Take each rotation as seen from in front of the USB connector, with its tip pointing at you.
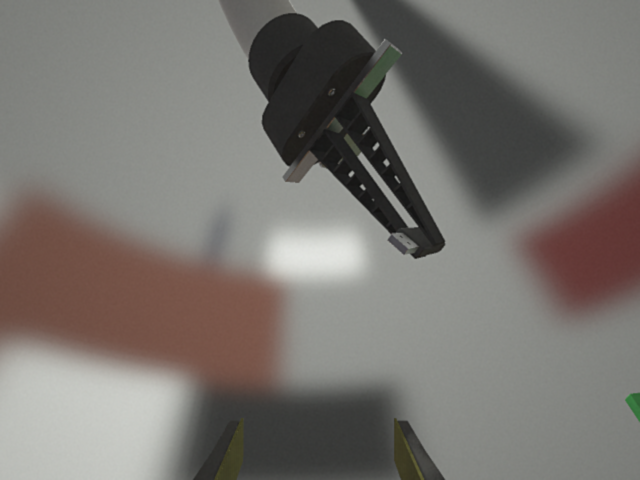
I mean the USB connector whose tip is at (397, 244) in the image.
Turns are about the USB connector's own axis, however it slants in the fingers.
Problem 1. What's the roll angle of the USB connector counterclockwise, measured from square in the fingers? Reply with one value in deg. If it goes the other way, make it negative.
+14
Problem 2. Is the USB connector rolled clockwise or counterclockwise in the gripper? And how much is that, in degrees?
14 degrees counterclockwise
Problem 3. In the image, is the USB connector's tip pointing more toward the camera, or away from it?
toward
